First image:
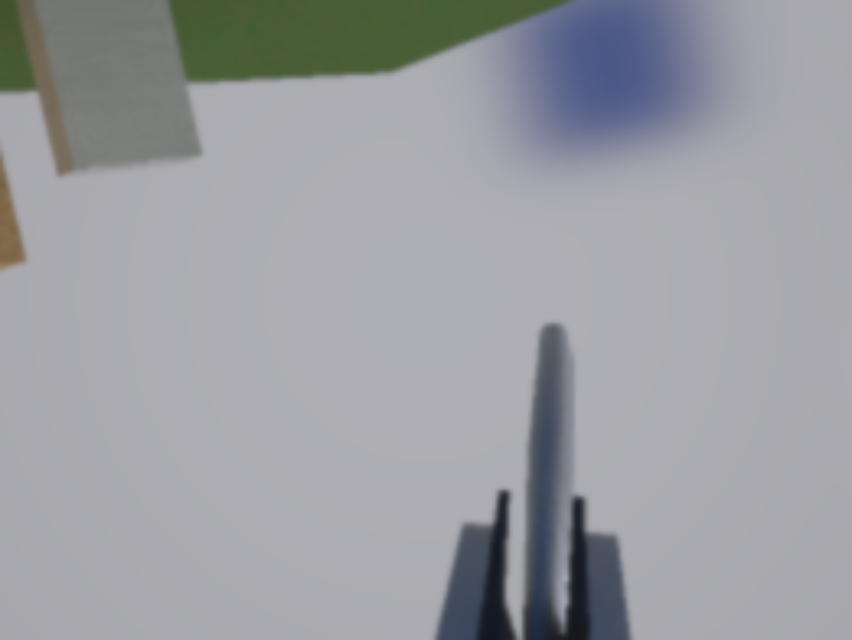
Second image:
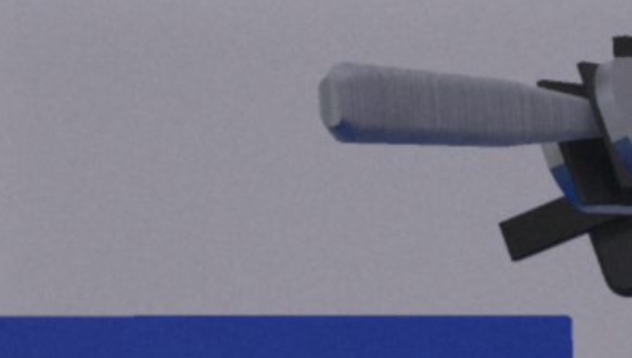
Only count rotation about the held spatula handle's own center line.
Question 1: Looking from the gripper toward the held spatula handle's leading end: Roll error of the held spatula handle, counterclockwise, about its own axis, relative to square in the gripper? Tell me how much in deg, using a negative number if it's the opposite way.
18
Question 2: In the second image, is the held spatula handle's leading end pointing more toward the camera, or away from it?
toward
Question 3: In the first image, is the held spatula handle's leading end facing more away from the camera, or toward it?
away
